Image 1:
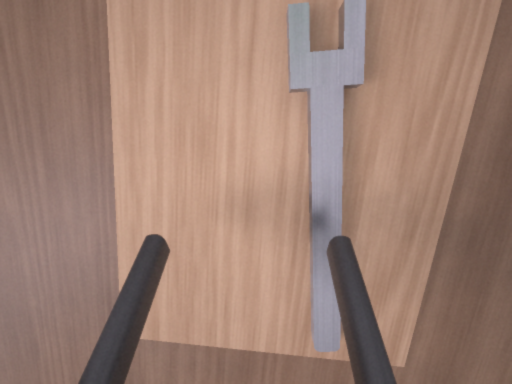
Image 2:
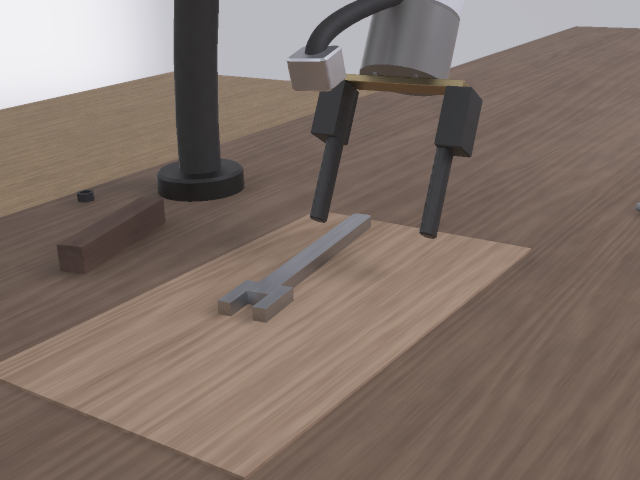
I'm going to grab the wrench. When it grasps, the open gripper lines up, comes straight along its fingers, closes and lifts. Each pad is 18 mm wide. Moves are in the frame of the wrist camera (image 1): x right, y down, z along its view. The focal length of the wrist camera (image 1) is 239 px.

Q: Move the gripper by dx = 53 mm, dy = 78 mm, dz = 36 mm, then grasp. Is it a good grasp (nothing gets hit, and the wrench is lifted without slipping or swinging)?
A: No.
